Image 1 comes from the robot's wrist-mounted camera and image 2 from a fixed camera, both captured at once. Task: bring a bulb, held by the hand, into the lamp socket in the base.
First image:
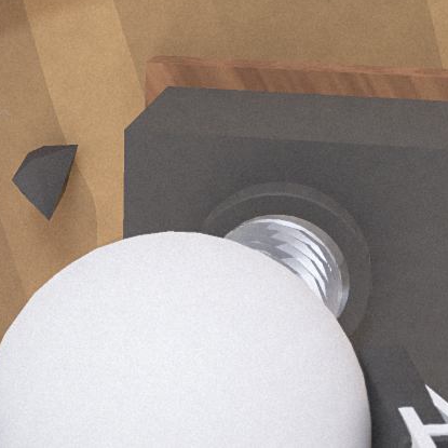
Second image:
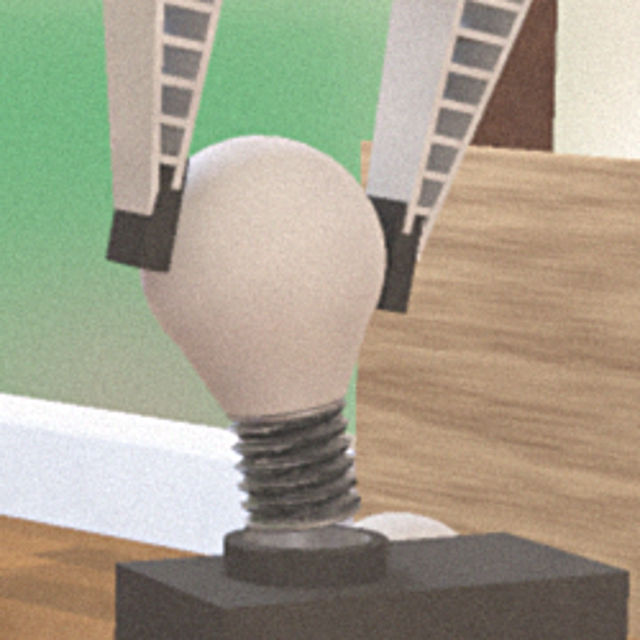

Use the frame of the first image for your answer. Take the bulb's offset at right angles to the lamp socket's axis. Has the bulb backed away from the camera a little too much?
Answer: No
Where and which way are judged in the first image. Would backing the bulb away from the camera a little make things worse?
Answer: No
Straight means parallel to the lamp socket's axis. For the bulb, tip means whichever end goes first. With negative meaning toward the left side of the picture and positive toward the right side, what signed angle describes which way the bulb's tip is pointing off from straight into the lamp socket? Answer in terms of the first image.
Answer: +10°
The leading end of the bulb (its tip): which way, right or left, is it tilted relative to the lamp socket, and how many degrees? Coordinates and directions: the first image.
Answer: Right, 10°
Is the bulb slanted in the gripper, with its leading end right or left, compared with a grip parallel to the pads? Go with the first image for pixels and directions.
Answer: right
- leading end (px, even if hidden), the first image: [276, 281]
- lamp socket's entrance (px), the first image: [278, 281]
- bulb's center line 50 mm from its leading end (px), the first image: [191, 401]
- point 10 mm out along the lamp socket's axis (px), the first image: [275, 301]
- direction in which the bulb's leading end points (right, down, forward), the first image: [0.33, -0.21, 0.92]
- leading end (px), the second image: [303, 518]
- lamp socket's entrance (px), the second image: [306, 537]
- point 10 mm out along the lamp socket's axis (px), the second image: [307, 491]
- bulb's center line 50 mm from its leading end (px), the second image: [267, 289]
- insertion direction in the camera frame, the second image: [-0.04, 0.99, 0.14]
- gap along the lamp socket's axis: 0.39 cm
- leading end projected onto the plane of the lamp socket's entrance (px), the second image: [302, 536]
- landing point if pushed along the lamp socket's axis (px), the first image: [278, 273]
